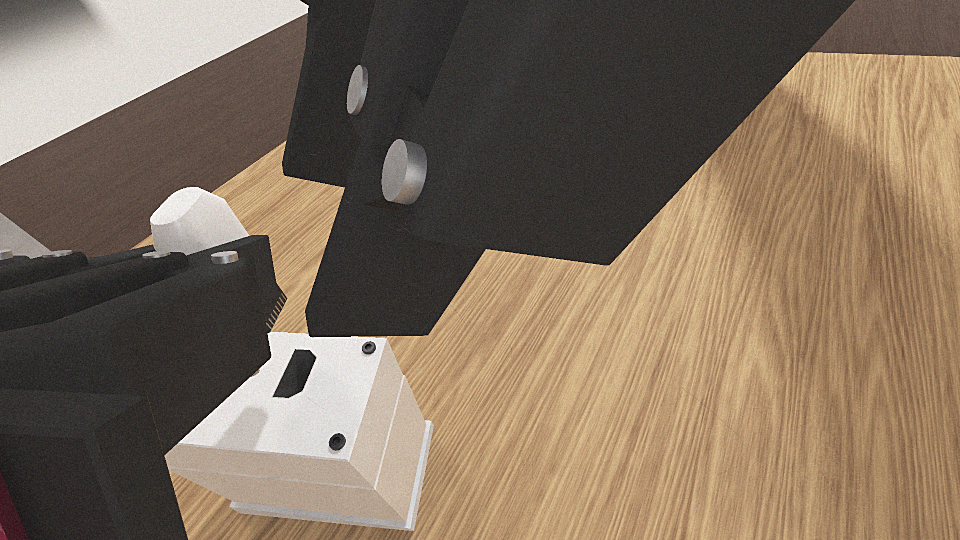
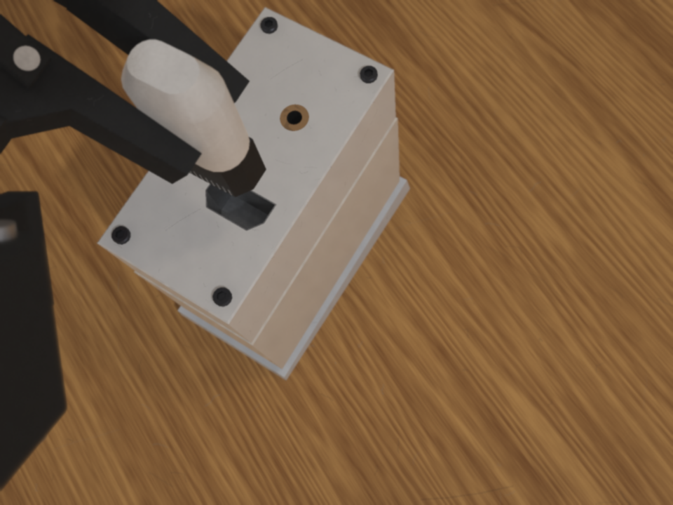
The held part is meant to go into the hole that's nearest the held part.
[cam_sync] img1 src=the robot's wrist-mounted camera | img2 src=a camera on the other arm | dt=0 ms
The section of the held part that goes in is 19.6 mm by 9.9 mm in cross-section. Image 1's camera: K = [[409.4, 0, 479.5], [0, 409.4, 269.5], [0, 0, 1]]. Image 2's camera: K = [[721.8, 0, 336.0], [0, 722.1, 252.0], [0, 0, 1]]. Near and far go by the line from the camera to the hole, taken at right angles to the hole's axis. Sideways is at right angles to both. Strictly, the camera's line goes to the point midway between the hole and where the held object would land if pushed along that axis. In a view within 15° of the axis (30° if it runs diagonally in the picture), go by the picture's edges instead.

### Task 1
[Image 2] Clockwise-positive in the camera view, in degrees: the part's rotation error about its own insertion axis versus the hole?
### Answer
-1.5°
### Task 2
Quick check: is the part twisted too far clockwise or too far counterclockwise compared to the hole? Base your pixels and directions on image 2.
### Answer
counterclockwise
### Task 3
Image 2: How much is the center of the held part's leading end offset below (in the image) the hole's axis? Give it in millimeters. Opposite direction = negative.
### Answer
2.7
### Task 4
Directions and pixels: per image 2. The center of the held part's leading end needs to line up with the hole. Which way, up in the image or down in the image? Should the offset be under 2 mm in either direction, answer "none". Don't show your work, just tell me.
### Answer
Up
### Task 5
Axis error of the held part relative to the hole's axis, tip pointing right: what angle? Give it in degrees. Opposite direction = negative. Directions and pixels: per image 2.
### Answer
-0.2
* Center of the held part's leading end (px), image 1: (265, 314)
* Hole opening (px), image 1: (297, 372)
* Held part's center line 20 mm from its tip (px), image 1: (233, 275)
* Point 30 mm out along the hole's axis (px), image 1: (259, 328)
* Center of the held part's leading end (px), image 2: (223, 169)
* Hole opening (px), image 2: (236, 203)
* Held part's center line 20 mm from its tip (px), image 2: (201, 132)
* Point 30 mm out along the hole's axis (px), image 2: (209, 161)
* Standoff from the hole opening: 31.1 mm
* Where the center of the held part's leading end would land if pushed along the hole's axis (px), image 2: (249, 211)
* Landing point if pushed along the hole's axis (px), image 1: (302, 361)
